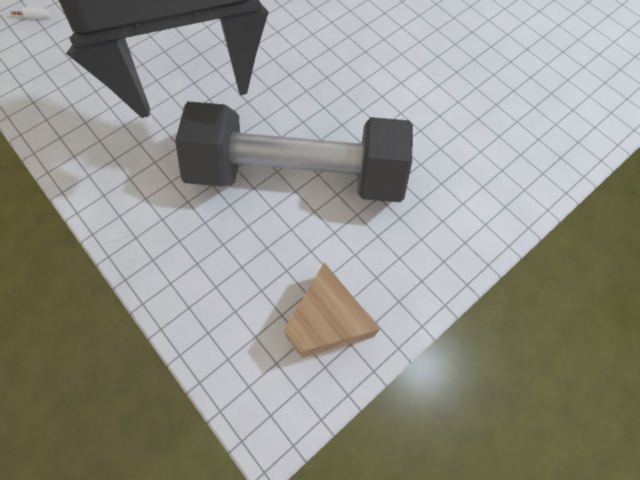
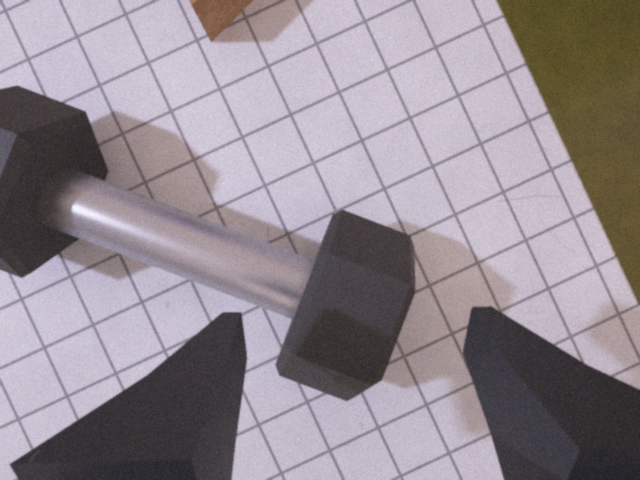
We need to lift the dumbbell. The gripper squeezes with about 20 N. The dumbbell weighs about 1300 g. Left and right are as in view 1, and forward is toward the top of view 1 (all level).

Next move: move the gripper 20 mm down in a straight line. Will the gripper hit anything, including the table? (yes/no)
no
